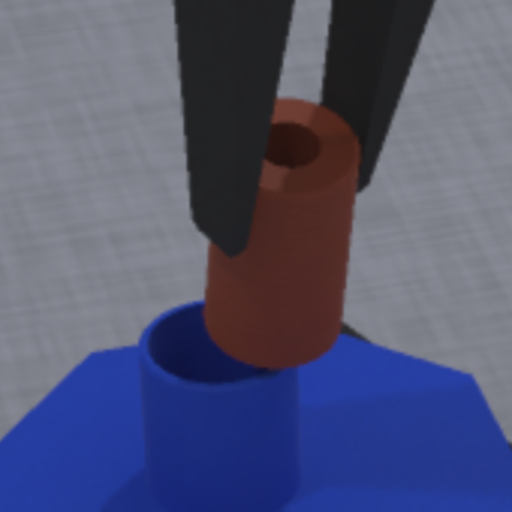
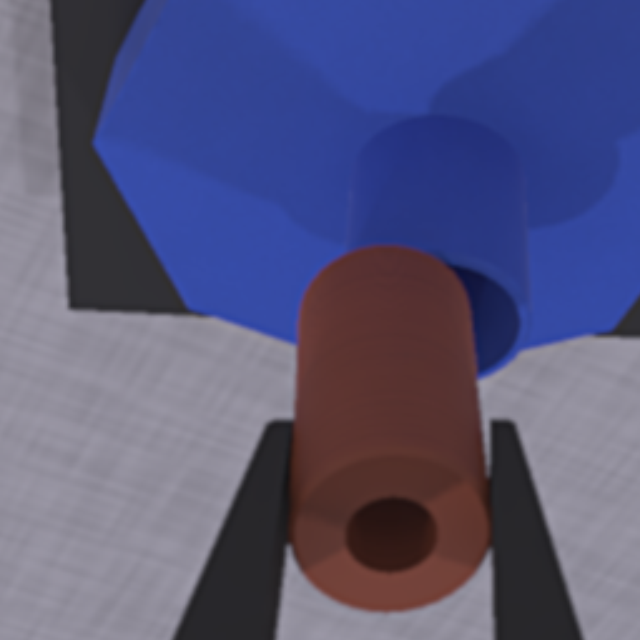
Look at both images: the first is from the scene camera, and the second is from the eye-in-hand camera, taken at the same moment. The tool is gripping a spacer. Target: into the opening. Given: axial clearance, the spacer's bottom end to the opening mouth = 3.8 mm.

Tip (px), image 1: [272, 317]
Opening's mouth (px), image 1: [217, 342]
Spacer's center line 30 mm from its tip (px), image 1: [288, 144]
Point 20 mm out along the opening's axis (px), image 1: [210, 208]
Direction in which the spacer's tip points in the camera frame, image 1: [-0.14, 0.61, 0.78]
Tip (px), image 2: [384, 319]
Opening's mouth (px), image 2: [435, 324]
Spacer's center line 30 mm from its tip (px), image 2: [391, 535]
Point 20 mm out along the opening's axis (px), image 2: [433, 489]
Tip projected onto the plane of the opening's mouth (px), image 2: [385, 290]
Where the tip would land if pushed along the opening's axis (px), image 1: [273, 342]

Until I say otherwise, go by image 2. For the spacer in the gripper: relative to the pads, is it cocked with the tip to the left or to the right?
Left

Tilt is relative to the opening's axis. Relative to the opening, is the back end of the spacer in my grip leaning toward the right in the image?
Yes

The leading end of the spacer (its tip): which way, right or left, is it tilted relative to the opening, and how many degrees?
Left, 3°

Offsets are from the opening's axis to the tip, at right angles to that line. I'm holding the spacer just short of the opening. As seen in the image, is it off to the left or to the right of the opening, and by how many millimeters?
To the left, 5 mm

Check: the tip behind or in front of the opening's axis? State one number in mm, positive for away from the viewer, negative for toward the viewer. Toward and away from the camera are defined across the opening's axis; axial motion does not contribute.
-5

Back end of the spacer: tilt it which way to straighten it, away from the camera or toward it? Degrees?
Away from the camera, 12°

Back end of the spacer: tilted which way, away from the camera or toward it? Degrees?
Toward the camera, 12°

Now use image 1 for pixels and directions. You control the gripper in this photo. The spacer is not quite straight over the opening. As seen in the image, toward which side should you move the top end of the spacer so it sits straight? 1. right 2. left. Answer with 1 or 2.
2

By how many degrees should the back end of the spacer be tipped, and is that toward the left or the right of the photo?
5°, toward the left.
